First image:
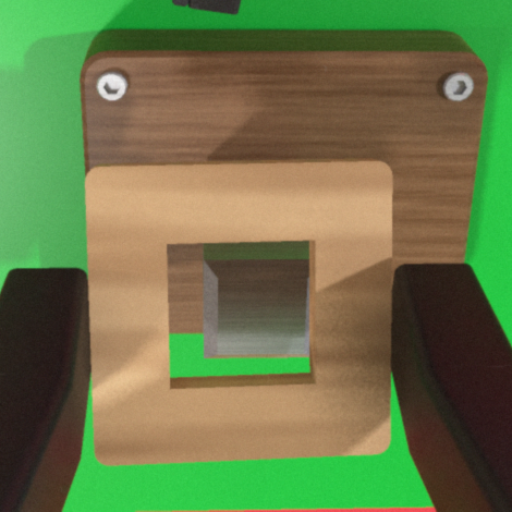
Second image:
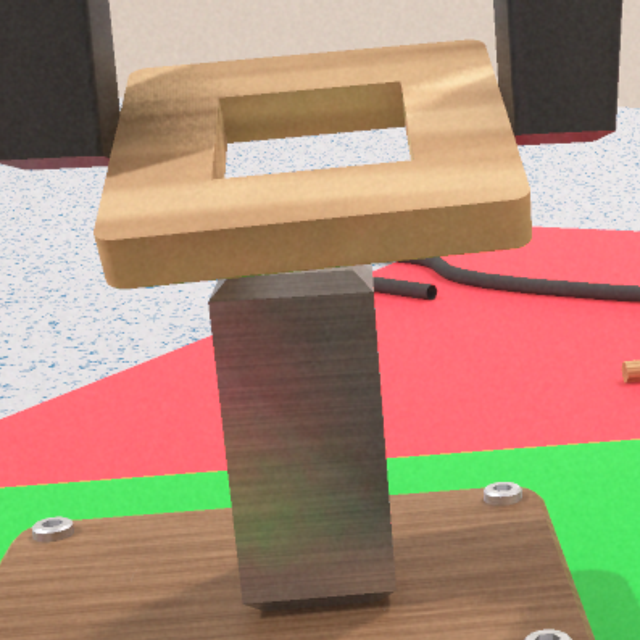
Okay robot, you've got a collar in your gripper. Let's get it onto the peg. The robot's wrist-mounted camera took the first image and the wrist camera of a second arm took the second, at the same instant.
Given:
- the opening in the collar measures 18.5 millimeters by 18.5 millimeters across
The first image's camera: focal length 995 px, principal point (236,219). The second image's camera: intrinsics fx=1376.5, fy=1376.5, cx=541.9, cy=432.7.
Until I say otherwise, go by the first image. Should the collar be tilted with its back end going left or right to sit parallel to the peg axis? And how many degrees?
left, 4°
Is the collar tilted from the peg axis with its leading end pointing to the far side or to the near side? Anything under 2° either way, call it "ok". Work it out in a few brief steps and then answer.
Leading end at (239,306)
10 mm back along its center line: (245,324)
If it were straight, that would be at (242,348)
The difference has a component of 21.8 px to the near side
At about 6.97 px/mm, that's 21.8 / 6.97 = 3.1 mm
Its back end leans asin(3.1 / 10) = 18° that way, so its leading end points to the far side
So: far side
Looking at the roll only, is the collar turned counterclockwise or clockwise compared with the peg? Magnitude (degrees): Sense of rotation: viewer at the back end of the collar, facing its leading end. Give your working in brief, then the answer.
Across its leading end, its midline runs from (92,310) to (382,301)
Matched to the peg, that would run from (92,309) to (382,302)
So it's rolled about 0°
So: 0°
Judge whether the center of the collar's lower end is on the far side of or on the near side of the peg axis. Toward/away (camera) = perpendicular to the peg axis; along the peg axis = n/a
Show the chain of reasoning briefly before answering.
The first image: leading end at (239,306), peg at (261,317)
The second image: leading end at (318,174), peg at (292,261)
Let g be the gap along the axis, d the offset away from the first image's camera, and s the offset to the right in the first image
s ≈ -3.0 mm
In the first image it looks -1.8 mm out along the axis: 0.53 g + 0.85 d + 0.02 s = -1.8
In the second image it looks 8.4 mm out along the axis: 0.98 g + 0.19 d - 0.01 s = 8.4
Solving: g = 10.2 mm, d = -8.4 mm
So: near side
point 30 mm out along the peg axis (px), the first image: (276,454)
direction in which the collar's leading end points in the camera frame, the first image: [-0.08, -0.13, 0.99]
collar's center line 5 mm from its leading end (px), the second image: (312,128)
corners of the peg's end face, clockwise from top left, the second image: (237,254), (352,247), (352,269), (227,277)
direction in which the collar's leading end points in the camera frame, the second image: [0.03, 0.80, 0.61]
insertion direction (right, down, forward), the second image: [0.03, 0.95, 0.32]
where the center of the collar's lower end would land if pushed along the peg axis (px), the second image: (327,274)
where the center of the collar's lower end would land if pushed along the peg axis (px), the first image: (236,268)
